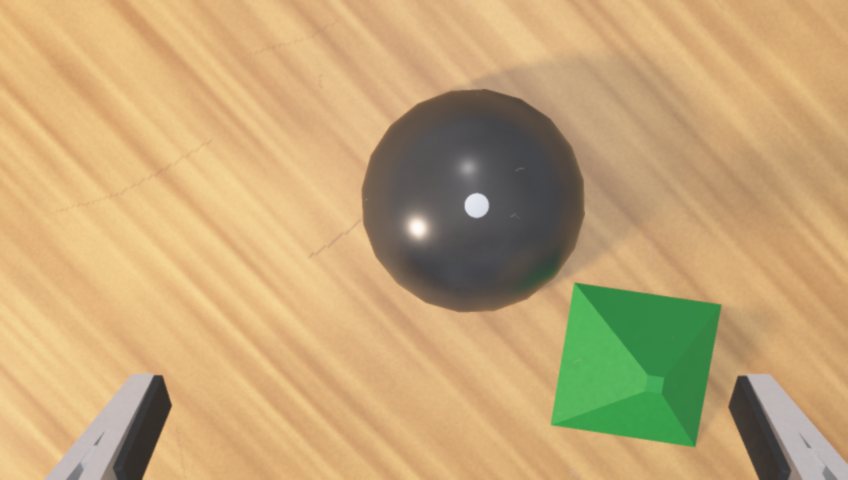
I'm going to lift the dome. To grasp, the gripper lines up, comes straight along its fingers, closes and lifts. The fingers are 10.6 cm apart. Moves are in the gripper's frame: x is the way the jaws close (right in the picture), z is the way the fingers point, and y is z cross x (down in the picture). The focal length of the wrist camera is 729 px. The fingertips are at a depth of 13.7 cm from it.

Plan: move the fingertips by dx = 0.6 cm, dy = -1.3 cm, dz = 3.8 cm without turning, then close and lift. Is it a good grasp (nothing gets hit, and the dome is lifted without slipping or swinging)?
No

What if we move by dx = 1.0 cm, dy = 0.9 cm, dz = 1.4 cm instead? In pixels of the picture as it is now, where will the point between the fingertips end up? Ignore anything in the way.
(495, 370)

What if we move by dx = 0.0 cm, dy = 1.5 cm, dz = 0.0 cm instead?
(447, 442)

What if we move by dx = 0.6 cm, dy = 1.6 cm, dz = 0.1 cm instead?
(477, 443)

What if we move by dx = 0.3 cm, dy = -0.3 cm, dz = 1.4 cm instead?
(460, 328)

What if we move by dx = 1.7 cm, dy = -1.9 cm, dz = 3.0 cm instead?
(526, 217)
